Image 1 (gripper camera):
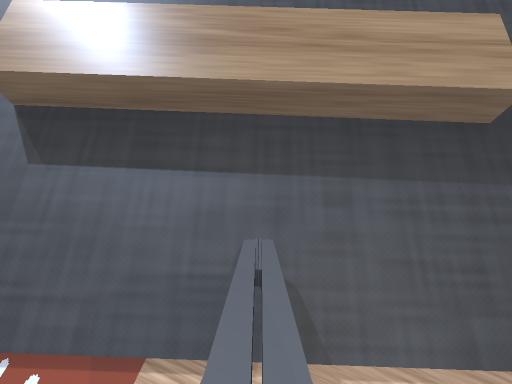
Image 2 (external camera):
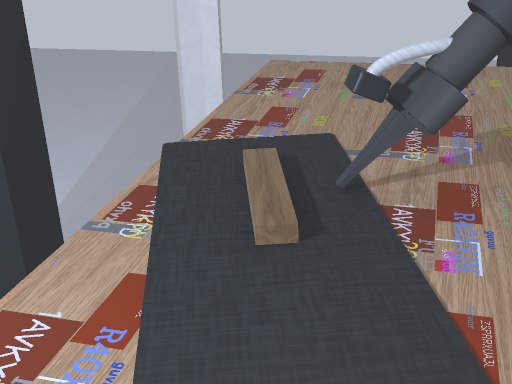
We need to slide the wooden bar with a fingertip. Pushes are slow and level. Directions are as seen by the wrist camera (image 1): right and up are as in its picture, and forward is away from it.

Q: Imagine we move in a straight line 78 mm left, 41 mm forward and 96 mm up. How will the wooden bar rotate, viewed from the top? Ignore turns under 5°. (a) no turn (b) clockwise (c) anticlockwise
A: b

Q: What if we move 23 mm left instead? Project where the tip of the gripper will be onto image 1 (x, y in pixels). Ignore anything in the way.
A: (190, 245)
